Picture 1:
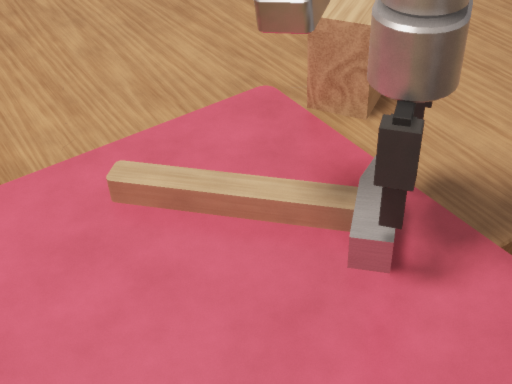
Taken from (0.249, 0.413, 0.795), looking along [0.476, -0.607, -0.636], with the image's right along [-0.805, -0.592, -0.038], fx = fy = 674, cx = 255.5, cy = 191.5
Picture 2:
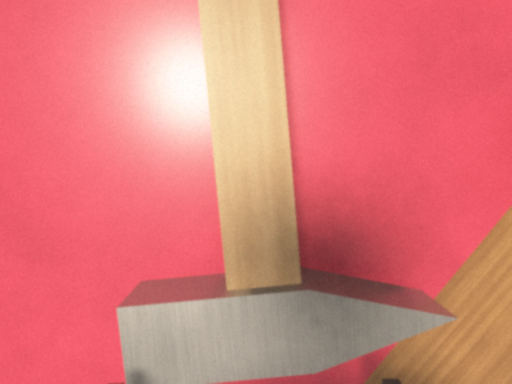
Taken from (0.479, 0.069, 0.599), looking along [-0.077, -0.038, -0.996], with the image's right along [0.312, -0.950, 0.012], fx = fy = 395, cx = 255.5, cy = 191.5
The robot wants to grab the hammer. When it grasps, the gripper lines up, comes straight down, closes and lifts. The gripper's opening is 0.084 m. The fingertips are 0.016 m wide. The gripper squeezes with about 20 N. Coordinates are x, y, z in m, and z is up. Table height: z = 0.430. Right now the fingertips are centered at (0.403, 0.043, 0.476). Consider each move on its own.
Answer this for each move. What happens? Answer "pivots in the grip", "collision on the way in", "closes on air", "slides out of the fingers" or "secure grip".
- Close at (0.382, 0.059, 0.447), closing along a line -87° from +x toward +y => slides out of the fingers
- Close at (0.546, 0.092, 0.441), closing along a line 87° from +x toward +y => pivots in the grip
